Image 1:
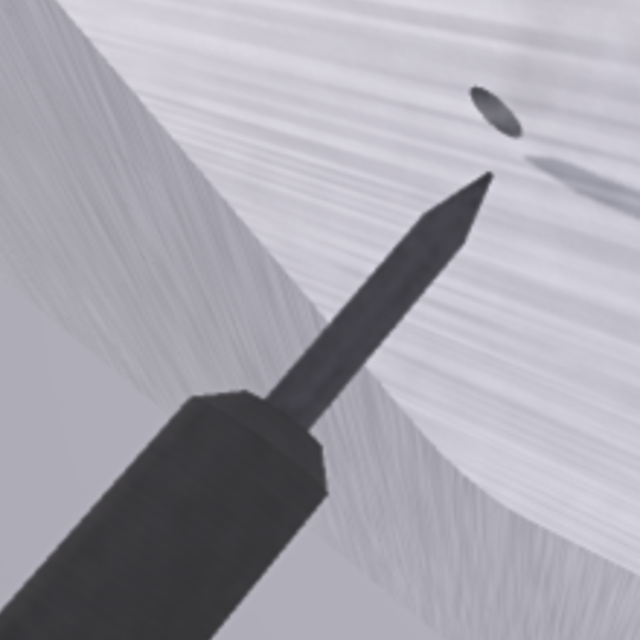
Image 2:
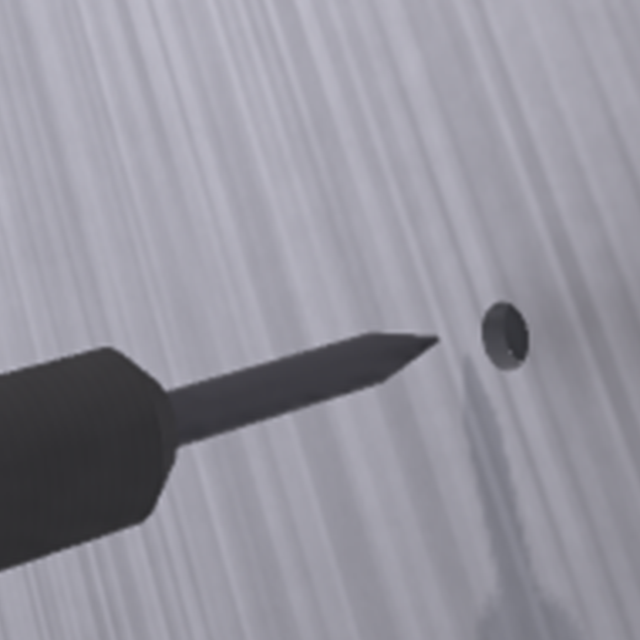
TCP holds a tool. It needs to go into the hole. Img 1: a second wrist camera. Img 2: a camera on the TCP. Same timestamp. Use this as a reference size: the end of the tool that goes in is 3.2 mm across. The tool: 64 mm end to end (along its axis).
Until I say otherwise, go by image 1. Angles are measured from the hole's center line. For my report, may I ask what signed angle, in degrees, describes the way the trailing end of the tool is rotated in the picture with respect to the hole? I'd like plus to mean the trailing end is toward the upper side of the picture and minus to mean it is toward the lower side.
-5.7°
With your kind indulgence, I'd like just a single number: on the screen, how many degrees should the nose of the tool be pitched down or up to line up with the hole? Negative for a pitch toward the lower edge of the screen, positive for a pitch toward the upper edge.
-5.7°
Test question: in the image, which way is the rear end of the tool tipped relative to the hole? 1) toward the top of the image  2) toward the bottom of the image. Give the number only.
2
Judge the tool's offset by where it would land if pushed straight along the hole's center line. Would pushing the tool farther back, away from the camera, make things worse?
Yes
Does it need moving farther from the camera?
No.
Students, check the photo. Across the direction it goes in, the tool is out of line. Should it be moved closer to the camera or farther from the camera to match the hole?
Closer
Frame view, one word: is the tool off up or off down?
down
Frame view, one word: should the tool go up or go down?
up
